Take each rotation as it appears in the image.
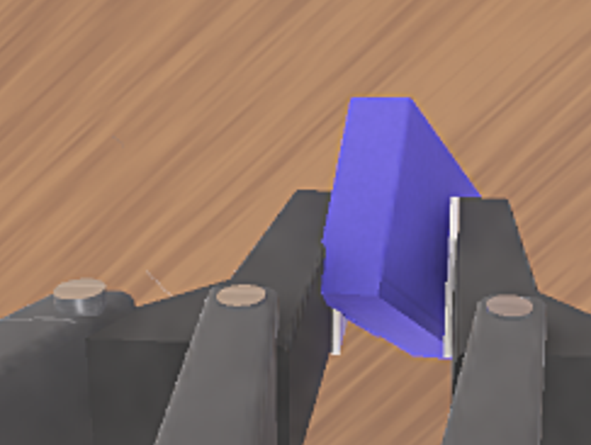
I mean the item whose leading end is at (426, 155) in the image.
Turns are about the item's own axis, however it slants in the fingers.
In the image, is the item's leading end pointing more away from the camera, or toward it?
Away
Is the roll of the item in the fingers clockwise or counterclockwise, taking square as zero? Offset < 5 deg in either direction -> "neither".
Counterclockwise
